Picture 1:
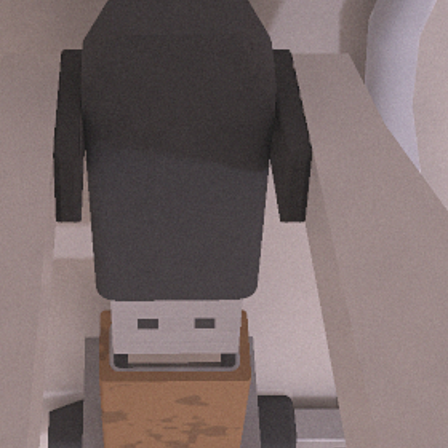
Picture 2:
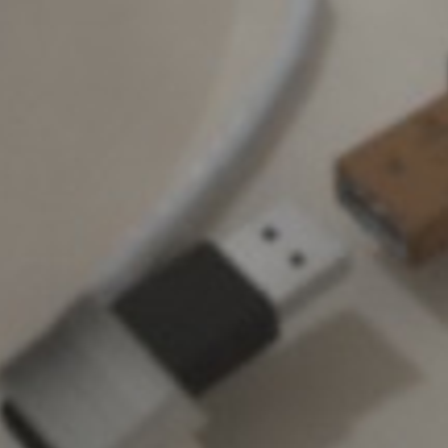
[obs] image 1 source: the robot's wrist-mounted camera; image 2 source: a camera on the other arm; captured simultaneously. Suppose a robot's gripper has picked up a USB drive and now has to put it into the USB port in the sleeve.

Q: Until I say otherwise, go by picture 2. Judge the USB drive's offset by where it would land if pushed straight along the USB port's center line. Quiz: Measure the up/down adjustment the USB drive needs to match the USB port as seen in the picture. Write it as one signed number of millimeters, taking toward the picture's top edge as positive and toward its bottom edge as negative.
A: -1.5 mm
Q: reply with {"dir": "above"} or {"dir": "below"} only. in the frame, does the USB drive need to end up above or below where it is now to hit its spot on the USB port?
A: {"dir": "below"}
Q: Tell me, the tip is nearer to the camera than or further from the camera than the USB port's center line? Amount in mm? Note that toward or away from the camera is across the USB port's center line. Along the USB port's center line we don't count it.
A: Nearer, 2.3 mm
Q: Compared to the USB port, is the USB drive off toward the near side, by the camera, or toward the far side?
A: Toward the near side, 2.3 mm.
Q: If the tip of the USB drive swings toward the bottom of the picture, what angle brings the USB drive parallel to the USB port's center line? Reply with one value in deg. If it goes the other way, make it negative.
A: 3
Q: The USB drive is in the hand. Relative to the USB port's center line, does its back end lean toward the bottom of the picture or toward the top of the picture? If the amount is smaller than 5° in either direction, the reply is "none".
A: none
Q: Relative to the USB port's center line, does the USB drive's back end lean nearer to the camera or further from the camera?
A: Further
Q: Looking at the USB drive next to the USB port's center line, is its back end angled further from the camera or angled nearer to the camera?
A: Further
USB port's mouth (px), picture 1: (174, 344)
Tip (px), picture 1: (175, 334)
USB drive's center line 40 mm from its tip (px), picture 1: (177, 51)
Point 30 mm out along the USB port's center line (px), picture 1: (180, 187)
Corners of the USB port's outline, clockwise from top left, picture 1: (113, 322), (233, 322), (236, 367), (113, 368)
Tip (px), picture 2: (321, 232)
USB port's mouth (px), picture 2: (373, 215)
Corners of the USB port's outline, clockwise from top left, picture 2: (341, 172), (405, 231), (405, 258), (342, 199)
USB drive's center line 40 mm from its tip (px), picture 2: (54, 420)
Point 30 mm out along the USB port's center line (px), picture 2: (177, 337)
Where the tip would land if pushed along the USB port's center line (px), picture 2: (373, 200)
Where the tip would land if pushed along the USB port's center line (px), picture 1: (173, 369)
